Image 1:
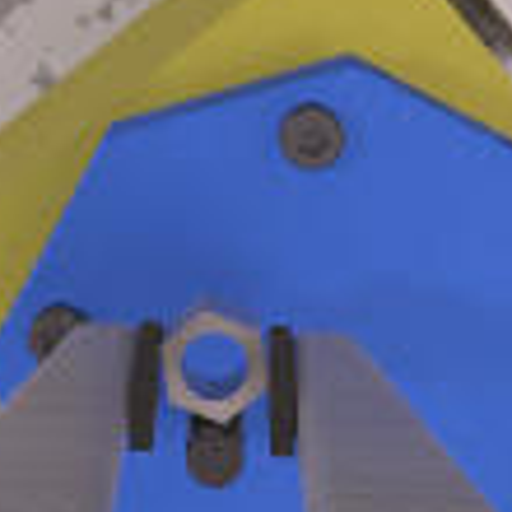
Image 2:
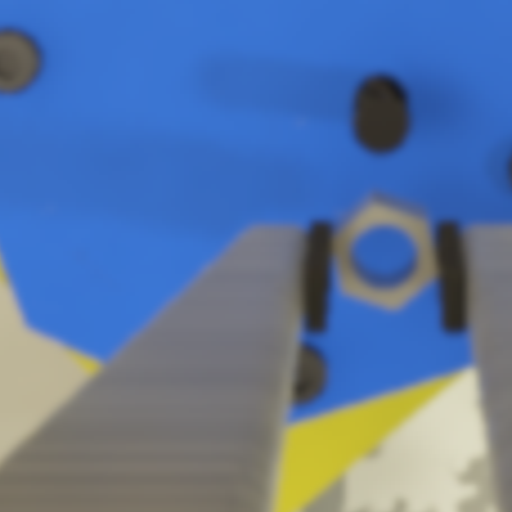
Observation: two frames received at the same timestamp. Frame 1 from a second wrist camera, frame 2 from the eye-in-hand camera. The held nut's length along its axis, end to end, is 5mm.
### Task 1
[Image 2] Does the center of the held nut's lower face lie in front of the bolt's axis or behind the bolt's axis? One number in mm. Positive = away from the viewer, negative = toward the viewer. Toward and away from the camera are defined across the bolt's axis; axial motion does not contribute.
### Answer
12

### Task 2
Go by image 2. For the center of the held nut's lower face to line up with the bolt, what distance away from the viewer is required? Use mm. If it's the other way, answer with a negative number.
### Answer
-12
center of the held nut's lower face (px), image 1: (215, 346)
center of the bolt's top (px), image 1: (215, 461)
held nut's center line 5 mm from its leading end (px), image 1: (214, 366)
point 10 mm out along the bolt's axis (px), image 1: (213, 511)
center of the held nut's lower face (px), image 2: (384, 241)
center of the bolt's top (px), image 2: (381, 126)
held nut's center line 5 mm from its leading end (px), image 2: (384, 257)
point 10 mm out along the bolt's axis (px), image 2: (380, 152)
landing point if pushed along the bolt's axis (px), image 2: (384, 240)
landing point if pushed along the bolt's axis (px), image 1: (215, 345)
